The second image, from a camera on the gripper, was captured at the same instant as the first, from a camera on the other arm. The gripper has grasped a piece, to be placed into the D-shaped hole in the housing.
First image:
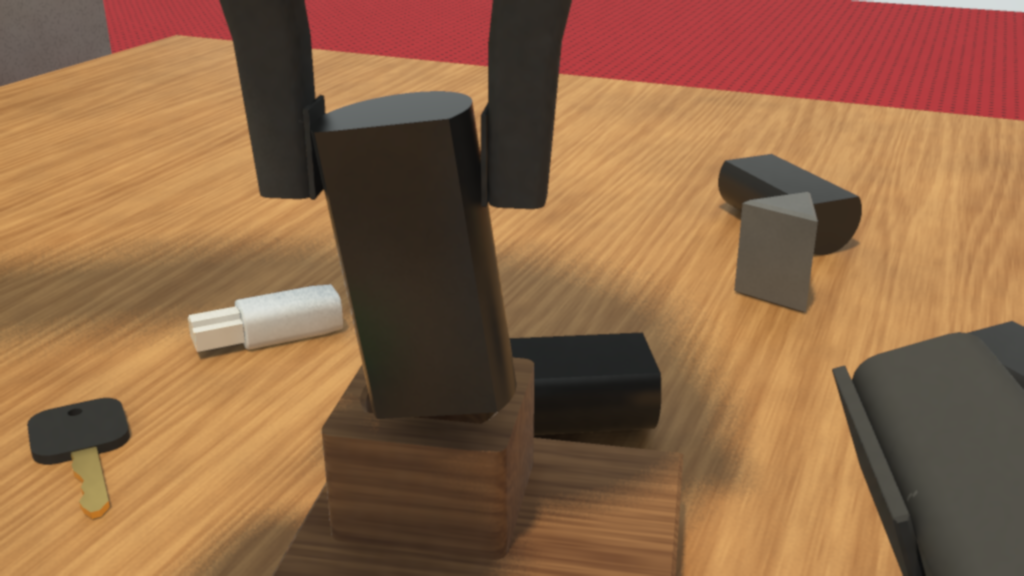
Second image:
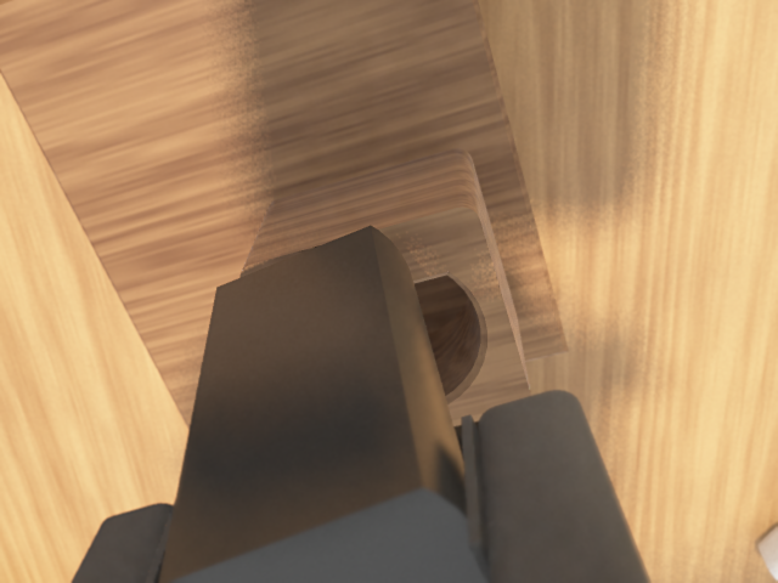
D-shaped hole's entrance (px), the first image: [433, 394]
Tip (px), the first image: [444, 393]
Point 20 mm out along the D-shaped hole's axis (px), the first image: [430, 309]
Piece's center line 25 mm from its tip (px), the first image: [422, 275]
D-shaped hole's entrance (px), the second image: [390, 341]
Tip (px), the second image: [316, 303]
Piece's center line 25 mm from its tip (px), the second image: [320, 401]
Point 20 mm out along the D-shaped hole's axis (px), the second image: [384, 418]
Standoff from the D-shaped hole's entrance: 9.2 mm
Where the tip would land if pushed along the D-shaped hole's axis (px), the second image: [323, 274]
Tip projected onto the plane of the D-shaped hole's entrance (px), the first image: [445, 434]
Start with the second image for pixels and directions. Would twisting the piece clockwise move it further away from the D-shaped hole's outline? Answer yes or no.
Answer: No
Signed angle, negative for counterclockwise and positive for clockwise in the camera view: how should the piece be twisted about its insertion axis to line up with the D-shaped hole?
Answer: 3.6°
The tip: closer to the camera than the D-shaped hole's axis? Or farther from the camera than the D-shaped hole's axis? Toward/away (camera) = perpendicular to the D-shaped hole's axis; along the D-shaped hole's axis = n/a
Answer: Closer
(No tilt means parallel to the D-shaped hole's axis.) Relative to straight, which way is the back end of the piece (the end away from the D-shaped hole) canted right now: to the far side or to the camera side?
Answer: Camera side
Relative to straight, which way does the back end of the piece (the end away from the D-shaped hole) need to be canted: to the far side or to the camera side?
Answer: Far side
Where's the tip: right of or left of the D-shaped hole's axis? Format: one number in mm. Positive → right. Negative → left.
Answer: -11.6
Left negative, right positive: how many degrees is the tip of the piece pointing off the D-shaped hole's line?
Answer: -7.3°
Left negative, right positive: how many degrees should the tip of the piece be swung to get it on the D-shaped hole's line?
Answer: 7.3°
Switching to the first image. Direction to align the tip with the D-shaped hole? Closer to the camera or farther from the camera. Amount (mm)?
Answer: 15.2 mm farther
